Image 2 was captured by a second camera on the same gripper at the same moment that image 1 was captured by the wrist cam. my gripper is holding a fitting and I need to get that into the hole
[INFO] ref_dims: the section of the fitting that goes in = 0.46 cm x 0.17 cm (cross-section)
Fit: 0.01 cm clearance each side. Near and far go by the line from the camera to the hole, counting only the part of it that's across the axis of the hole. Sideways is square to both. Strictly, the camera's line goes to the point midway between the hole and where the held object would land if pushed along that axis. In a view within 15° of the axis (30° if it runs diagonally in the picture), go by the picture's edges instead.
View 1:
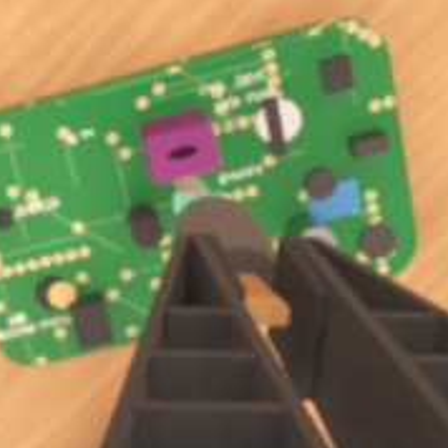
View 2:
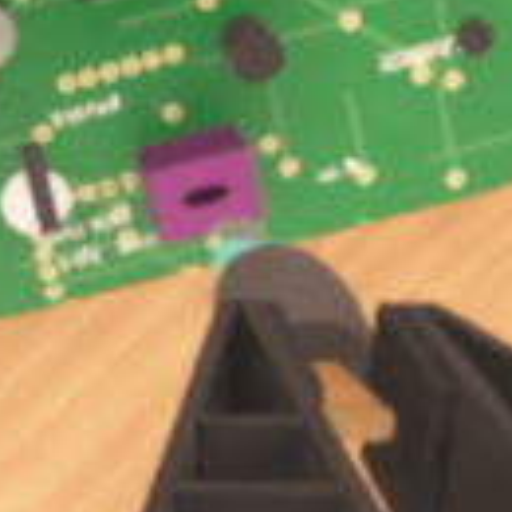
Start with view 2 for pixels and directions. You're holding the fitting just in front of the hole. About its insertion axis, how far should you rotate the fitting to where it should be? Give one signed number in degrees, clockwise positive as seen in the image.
-17°
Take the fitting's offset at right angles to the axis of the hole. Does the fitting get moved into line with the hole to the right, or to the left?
left
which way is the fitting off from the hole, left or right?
right
